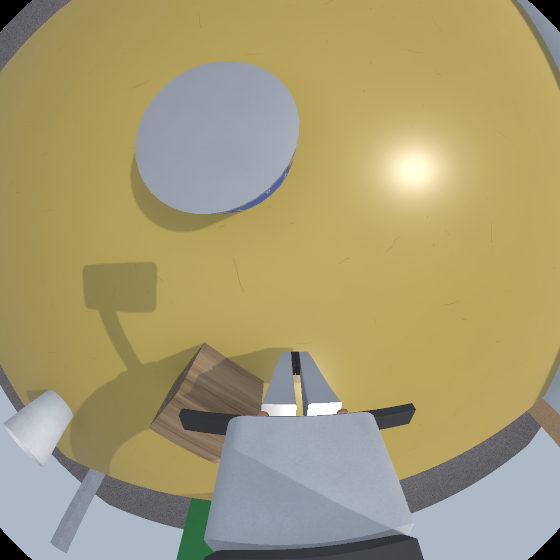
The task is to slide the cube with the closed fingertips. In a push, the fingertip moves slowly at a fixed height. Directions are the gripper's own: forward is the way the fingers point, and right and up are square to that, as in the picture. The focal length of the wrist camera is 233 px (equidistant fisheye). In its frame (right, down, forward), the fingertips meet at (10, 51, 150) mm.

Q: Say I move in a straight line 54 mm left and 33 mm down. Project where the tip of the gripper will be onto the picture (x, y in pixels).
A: (220, 389)

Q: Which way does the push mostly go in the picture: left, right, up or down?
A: left

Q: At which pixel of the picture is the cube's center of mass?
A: (208, 405)

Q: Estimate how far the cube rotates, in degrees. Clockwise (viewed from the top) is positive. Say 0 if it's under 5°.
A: 0

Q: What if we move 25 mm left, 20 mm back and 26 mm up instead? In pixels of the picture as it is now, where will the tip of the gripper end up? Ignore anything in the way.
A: (252, 336)
